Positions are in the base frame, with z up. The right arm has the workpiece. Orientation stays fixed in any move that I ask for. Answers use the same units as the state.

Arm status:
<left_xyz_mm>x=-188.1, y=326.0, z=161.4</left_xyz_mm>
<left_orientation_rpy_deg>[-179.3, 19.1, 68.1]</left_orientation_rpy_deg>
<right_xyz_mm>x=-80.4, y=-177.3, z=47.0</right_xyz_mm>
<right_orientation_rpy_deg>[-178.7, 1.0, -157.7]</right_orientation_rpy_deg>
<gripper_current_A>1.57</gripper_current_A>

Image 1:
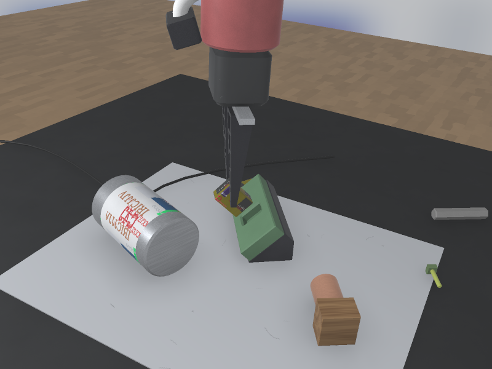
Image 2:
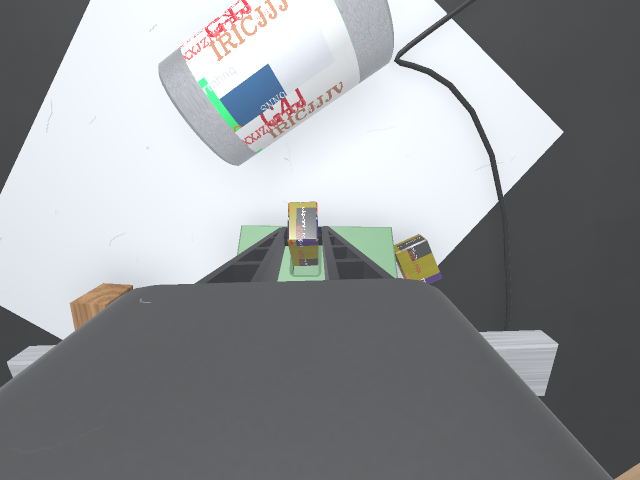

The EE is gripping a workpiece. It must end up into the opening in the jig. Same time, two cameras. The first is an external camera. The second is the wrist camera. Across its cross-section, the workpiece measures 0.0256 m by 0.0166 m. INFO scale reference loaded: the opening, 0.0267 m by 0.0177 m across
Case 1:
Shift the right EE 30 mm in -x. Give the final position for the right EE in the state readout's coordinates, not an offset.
x=-110.4, y=-177.3, z=47.0
